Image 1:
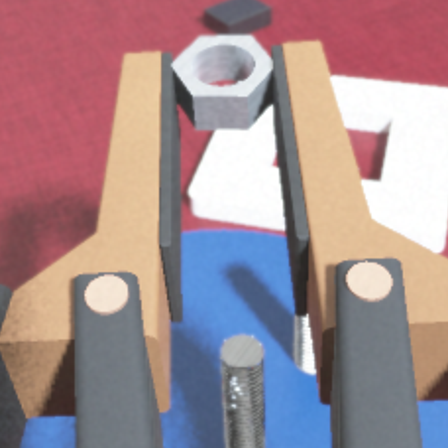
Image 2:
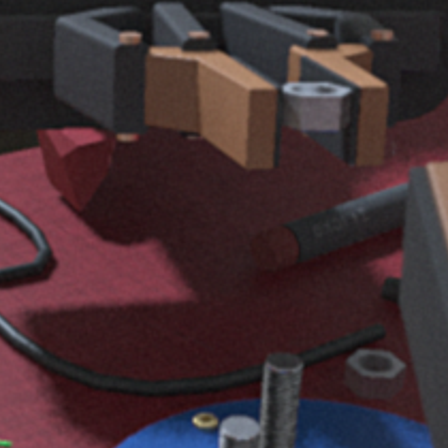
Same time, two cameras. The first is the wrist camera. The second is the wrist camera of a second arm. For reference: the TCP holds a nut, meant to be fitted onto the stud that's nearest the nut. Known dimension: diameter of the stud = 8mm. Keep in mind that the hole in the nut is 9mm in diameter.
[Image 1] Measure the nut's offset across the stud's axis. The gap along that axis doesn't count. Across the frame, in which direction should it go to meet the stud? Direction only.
right

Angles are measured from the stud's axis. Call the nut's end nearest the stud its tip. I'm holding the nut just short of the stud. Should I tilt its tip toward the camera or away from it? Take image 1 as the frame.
Toward the camera.

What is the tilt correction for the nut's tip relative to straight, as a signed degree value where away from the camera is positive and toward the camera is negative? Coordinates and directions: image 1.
-9°
